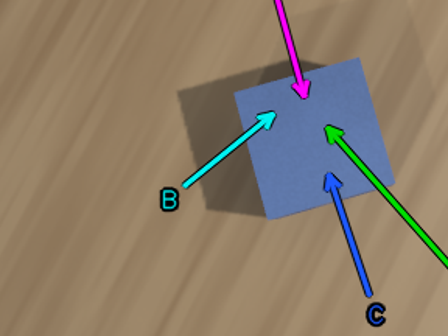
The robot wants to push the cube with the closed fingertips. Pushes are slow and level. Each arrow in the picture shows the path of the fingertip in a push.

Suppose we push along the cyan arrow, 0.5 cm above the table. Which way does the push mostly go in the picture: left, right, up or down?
right

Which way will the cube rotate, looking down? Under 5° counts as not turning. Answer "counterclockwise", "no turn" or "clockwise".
clockwise
